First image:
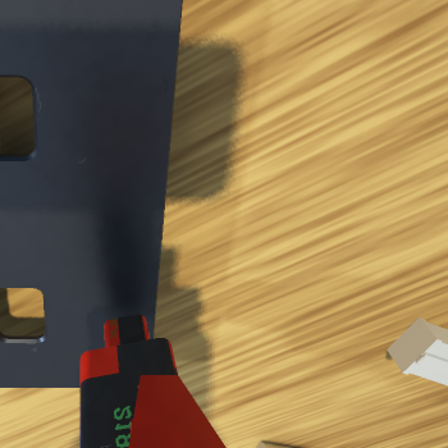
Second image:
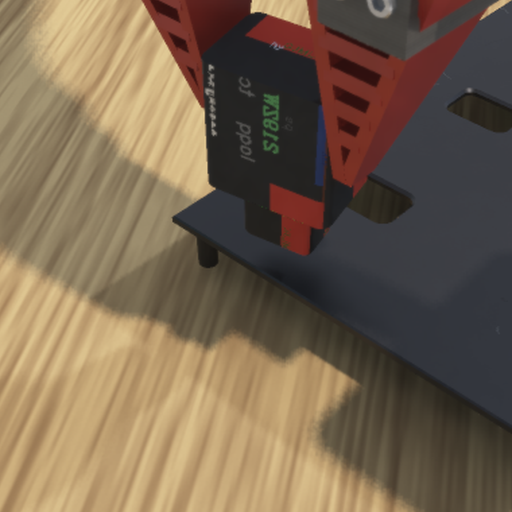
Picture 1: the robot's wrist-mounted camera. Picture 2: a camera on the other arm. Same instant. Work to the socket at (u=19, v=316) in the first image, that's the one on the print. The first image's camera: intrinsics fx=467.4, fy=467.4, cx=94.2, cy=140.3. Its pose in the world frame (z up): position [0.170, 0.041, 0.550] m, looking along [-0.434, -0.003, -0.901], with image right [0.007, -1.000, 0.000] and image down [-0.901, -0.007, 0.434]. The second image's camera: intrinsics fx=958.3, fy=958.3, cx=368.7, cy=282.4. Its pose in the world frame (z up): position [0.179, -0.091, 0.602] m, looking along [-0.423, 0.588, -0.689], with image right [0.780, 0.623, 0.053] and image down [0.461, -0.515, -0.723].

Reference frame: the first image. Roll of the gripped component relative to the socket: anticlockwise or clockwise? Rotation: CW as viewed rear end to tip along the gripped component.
anticlockwise

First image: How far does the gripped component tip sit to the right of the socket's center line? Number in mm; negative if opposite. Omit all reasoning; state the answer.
30.3

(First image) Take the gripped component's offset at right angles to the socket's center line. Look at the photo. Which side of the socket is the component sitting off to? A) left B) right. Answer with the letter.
B

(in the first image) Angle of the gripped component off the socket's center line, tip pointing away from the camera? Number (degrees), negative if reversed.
3

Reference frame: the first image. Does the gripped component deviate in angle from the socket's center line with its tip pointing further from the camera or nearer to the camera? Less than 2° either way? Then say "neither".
further

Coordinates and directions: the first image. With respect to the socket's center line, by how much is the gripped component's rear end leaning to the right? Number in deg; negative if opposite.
1

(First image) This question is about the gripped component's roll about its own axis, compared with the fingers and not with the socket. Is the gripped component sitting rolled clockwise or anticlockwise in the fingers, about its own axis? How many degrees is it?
anticlockwise, 12°
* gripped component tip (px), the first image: x=129, y=339
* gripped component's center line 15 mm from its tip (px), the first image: x=135, y=388
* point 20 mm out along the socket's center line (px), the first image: x=7, y=380
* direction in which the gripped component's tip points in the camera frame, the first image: [-0.02, -0.38, 0.92]
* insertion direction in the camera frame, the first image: [0.00, -0.43, 0.90]
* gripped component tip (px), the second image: x=287, y=230
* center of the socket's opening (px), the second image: x=370, y=195
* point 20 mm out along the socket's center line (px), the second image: x=374, y=128
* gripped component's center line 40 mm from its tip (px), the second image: x=291, y=82
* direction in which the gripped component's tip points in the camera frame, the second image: [-0.08, 0.68, 0.73]
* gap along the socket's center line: 7.6 mm
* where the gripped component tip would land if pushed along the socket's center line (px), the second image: x=287, y=255
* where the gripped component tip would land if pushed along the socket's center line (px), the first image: x=127, y=317

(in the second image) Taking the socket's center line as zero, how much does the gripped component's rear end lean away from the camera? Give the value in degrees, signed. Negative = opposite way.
-3

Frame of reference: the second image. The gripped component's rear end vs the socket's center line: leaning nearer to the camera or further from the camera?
nearer

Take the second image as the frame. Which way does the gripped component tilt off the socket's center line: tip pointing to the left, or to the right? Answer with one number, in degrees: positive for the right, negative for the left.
-2

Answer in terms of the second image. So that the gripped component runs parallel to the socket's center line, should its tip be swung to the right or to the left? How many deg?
right, 2°
